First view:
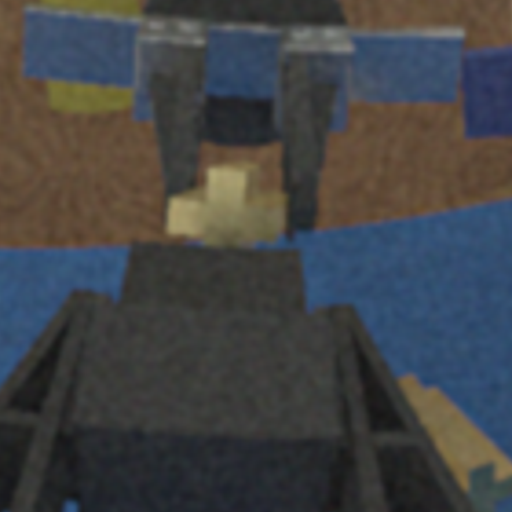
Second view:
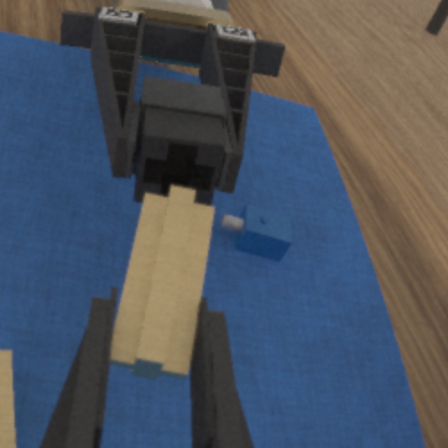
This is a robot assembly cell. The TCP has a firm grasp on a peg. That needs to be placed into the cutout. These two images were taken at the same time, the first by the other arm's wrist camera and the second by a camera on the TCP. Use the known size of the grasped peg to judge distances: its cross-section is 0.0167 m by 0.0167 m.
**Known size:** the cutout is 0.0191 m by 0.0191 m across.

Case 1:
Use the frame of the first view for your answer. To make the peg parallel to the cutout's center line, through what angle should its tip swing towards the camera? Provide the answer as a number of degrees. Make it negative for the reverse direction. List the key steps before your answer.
Tip at x=222, y=221
30 mm back along its center line: x=239, y=207
If it were straight, that would be at x=226, y=140
The difference has a component of 59.4 px farther from the camera
At about 4.58 px/mm, that's 59.4 / 4.58 = 13.0 mm
Its back end leans asin(13.0 / 30) = 26° that way, so its tip points closer to the camera
Final answer: -26

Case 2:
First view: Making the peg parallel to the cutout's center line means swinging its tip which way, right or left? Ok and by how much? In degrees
Right, 6 degrees

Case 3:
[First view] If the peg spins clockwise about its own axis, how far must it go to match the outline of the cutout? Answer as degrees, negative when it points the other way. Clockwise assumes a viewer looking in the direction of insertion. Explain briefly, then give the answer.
Across its tip, its midline runs from x=168, y=215 to x=277, y=225
Matched to the cutout, that would run from x=168, y=216 to x=277, y=225
So it's rolled about 0°
Final answer: 0

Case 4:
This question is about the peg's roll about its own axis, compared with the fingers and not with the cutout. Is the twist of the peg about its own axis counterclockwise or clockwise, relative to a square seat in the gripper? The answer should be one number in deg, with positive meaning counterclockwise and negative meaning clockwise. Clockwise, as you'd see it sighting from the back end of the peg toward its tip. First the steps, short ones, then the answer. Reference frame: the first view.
Across its tip, its midline runs from x=168, y=215 to x=277, y=225
Square in the fingers, that would run from x=168, y=216 to x=277, y=224
So it's rolled about 1° counterclockwise
Final answer: 1

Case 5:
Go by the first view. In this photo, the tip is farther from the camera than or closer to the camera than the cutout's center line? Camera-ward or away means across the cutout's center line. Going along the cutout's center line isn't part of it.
Closer

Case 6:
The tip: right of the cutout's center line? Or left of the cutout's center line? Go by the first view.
Right

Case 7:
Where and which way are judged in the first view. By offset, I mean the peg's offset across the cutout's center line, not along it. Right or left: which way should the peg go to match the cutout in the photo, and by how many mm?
Left, 0.8 mm
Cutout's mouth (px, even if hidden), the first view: x=212, y=308
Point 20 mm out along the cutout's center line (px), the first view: x=216, y=236
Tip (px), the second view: x=178, y=206
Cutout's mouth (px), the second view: x=178, y=174
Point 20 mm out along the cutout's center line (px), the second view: x=179, y=217
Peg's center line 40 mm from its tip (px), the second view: x=147, y=367
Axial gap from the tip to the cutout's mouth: 19.8 mm
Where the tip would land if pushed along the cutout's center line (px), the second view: x=177, y=164
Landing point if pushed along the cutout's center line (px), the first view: x=219, y=292

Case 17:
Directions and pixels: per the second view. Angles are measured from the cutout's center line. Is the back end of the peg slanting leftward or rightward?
It slants leftward.

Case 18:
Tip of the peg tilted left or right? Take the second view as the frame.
Right
